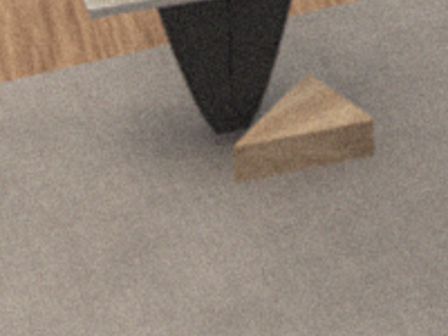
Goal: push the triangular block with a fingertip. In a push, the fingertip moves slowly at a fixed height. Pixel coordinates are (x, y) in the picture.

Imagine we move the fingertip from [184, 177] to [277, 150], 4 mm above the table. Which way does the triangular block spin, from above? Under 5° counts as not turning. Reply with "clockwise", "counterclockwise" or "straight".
counterclockwise
